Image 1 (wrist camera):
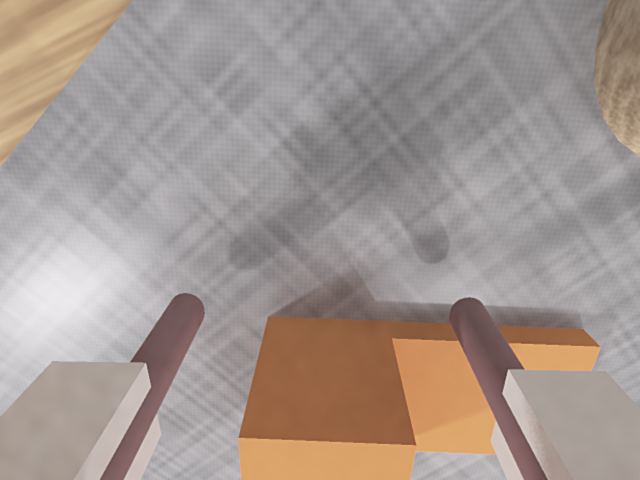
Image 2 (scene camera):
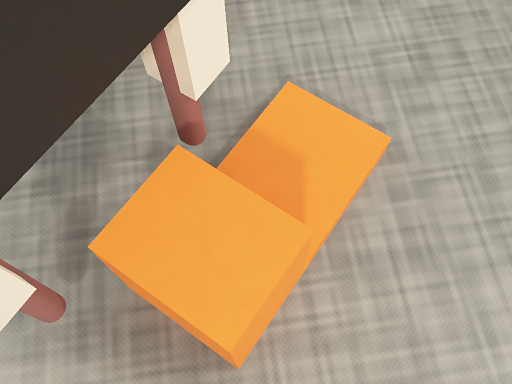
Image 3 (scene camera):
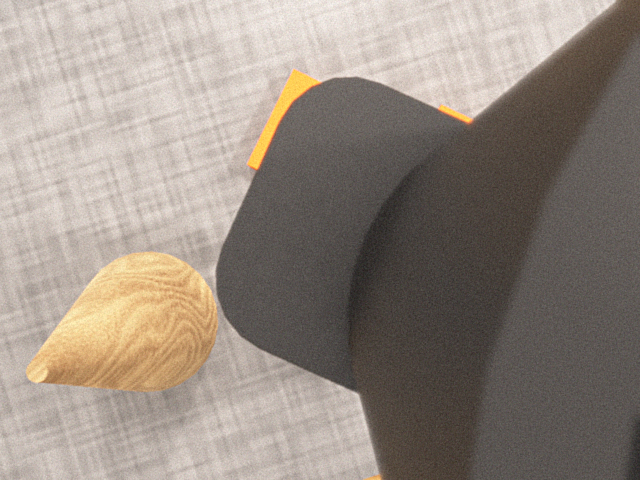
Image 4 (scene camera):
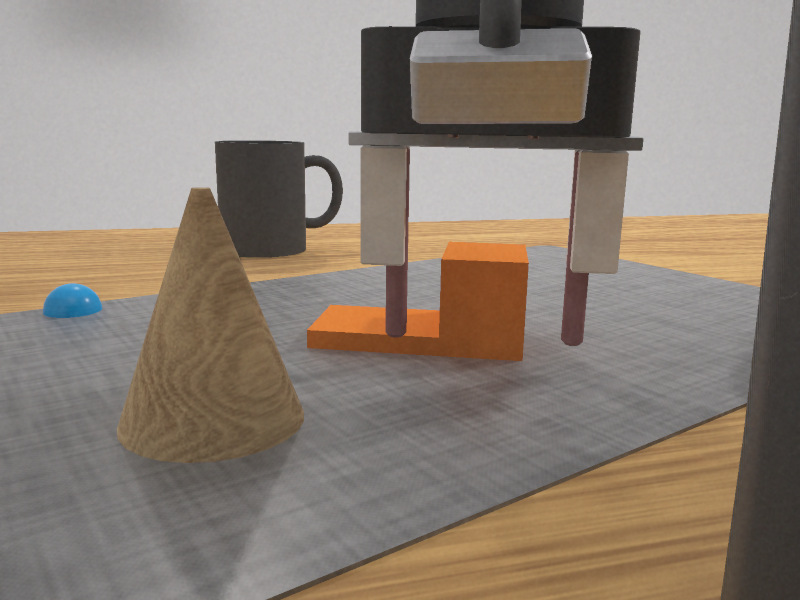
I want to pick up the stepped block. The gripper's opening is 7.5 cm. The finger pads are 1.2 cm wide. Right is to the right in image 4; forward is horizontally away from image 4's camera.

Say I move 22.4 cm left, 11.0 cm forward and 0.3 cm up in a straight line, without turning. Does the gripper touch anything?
Yes
